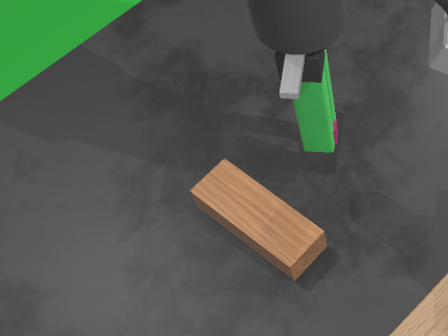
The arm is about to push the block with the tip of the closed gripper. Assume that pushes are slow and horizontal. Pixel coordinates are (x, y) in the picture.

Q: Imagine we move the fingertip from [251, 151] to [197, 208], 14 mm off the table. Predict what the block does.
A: It slides, and turns counterclockwise by about 45° (seen from above).
